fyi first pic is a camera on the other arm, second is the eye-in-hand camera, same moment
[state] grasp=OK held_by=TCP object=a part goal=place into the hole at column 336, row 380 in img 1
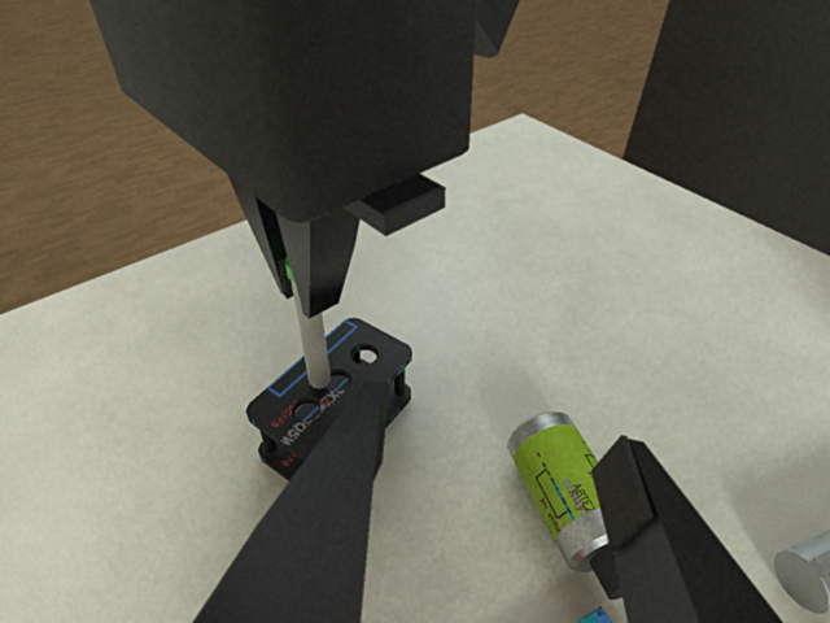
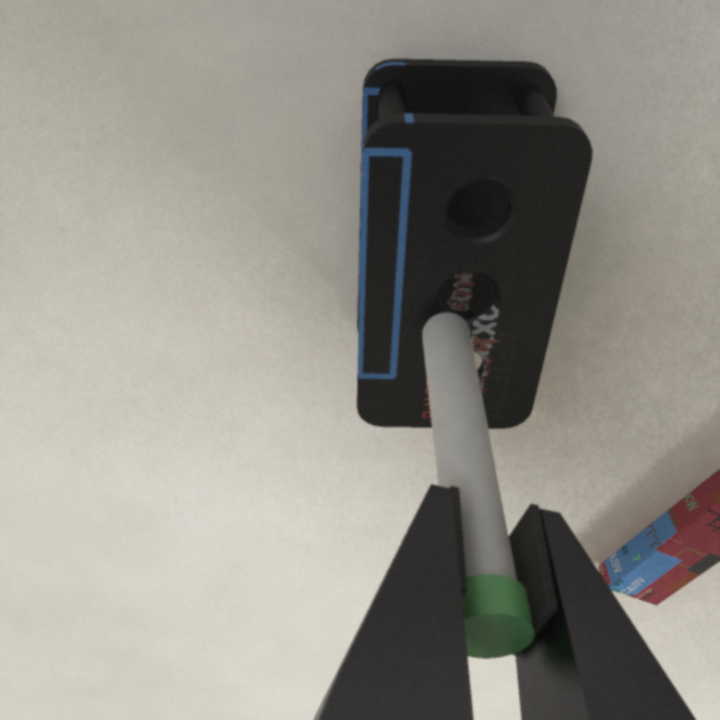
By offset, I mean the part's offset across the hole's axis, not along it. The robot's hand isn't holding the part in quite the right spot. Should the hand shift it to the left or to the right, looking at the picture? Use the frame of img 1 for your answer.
It should shift it to the right.

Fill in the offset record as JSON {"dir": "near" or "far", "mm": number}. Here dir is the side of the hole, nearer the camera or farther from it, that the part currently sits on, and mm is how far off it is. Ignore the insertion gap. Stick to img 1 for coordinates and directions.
{"dir": "near", "mm": 0.9}

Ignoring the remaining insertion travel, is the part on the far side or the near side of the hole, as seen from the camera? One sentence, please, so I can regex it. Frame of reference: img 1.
It is on the near side.

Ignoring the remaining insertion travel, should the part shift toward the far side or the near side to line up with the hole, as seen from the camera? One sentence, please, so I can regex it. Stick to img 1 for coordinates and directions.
It should shift toward the far side.
